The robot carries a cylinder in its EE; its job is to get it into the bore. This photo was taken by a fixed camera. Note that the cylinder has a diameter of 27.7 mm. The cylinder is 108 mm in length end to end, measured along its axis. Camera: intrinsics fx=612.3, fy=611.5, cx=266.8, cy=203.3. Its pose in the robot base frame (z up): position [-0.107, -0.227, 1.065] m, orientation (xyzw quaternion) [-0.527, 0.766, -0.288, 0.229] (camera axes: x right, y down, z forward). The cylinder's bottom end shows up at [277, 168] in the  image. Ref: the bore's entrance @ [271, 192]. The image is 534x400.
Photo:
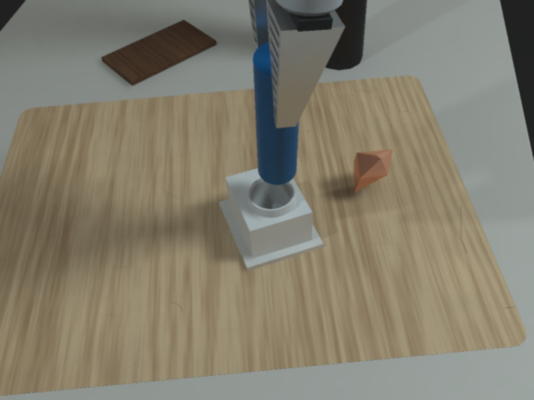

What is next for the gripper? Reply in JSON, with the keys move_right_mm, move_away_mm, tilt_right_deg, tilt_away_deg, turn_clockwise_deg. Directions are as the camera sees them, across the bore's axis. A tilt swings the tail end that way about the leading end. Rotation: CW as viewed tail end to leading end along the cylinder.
{"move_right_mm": -5.0, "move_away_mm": -2.2, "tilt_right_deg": -2, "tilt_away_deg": 12, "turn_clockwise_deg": 0}
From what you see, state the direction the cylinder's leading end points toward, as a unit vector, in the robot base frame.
[0.20, -0.04, -0.98]
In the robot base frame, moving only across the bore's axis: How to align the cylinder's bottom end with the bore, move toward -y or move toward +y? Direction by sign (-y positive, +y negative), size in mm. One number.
-5.5
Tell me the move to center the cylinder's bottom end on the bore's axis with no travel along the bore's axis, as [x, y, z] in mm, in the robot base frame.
[-0.6, 5.5, 0.0]
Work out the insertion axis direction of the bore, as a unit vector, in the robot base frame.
[0.00, 0.00, -1.00]
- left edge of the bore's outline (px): [251, 193]
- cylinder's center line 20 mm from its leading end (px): [277, 152]
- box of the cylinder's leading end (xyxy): [257, 153, 296, 184]
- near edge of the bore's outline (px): [272, 207]
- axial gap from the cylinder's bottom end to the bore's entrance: 21.7 mm
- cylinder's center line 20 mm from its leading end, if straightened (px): [276, 147]
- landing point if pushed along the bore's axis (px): [278, 190]
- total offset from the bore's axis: 5.5 mm
